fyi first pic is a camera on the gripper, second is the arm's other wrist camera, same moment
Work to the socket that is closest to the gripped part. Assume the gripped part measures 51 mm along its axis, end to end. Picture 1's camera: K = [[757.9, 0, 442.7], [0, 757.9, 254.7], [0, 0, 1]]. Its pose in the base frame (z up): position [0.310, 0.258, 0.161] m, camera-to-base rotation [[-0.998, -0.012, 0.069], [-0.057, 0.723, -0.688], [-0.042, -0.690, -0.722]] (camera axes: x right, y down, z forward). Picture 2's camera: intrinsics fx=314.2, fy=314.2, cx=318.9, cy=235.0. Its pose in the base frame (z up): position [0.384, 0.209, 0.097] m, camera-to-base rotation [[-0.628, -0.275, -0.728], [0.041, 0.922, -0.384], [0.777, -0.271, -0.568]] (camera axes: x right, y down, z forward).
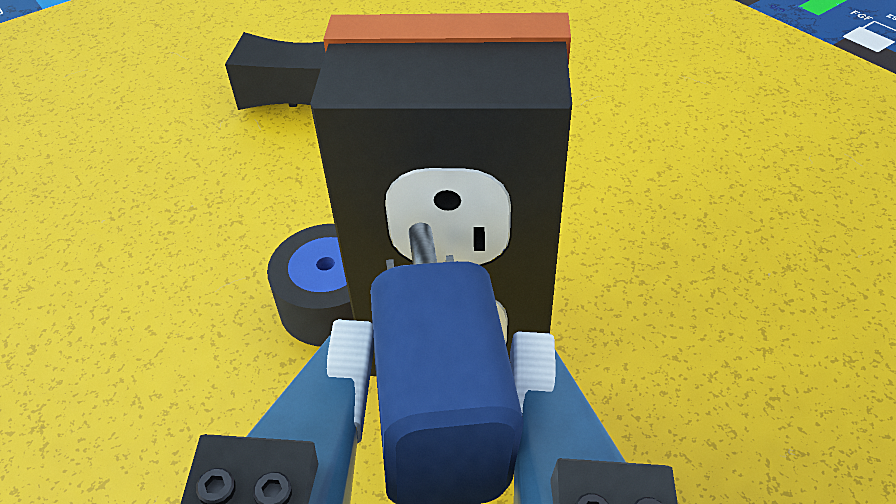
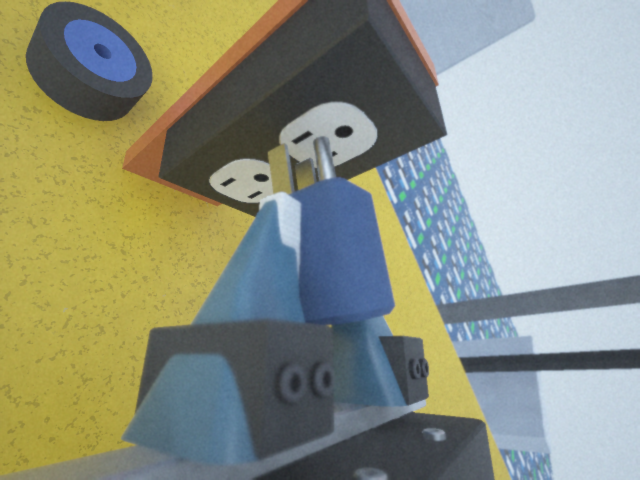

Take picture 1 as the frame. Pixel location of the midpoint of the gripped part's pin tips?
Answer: (419, 249)
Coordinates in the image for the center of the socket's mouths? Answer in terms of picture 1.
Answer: (448, 221)
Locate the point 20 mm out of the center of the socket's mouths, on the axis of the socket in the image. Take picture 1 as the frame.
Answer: (443, 294)
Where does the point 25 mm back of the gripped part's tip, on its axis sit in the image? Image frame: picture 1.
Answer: (434, 344)
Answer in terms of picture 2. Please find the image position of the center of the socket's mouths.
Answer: (328, 140)
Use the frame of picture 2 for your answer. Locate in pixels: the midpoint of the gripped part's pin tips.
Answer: (304, 147)
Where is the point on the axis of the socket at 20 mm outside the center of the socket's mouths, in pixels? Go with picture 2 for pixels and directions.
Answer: (331, 197)
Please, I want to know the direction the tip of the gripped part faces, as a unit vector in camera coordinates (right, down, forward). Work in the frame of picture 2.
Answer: [-0.16, -0.96, 0.24]
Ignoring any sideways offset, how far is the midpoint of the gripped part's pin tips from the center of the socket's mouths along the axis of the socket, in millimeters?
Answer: 4 mm
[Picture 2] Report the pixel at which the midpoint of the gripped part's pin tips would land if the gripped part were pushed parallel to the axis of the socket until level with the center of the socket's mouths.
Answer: (304, 137)
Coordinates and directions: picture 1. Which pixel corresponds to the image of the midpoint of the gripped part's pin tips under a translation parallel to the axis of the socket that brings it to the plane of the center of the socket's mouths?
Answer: (421, 236)
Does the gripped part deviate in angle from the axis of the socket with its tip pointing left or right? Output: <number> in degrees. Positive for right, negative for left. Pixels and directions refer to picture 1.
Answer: -11
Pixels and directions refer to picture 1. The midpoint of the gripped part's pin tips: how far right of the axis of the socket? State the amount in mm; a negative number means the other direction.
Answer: -5
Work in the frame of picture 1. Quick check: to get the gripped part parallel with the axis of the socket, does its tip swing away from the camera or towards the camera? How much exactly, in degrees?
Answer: 1 degree towards
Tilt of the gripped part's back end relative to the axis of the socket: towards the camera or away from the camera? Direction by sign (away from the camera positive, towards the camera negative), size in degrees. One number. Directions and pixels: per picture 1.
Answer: -1
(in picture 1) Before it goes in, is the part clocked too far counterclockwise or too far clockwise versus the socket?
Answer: clockwise
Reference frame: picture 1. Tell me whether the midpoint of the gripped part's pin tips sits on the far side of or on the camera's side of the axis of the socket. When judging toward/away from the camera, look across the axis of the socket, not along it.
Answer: Far side
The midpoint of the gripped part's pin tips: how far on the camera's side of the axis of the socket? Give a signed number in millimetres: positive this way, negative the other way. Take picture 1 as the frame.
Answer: -5
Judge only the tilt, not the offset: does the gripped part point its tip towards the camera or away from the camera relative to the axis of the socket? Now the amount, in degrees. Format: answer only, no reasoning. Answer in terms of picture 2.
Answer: 9 degrees towards
